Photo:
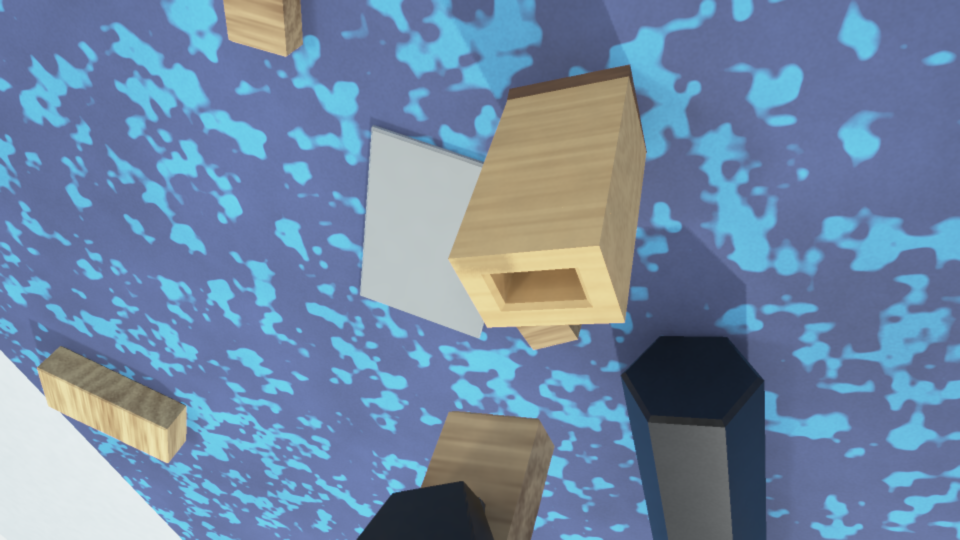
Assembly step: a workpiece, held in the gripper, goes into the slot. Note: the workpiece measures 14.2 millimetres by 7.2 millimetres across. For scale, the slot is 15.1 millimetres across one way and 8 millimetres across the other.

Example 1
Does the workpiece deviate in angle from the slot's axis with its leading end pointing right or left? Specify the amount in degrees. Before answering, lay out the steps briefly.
Leading end at (502,425)
10 mm back along its center line: (481,491)
If it were straight, that would be at (485,491)
The difference has a component of 4.2 px left
At about 7.46 px/mm, that's 4.2 / 7.46 = 0.6 mm
Its tail end leans asin(0.6 / 10) = 3° that way, so its leading end points right
=> right, 3°
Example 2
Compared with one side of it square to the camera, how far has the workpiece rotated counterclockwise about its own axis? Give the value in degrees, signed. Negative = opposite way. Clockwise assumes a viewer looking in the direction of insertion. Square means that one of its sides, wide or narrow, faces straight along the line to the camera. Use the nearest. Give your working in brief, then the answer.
Across its leading end, its midline runs from (462,421) to (544,429)
Square to the camera, that would run from (459,411) to (545,439)
So it's rolled about 28° counterclockwise
=> 28
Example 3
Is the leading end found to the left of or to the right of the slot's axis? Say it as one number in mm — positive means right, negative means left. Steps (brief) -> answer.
Leading end at (502,425), slot at (537,291)
Gap along the axis ≈ 25.5 mm
Pushed straight in, it lands at (535,291)
Its miss has a component of 1.6 px left
Scale that way ≈ 5.94 px/mm
Offset = 1.6 / 5.94 = 0.3 mm
=> -0.3
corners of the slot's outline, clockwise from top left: (488,278), (573,272), (586,304), (504,307)
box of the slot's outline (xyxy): [488, 272, 586, 307]
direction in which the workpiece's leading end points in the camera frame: [0.29, -0.75, 0.59]
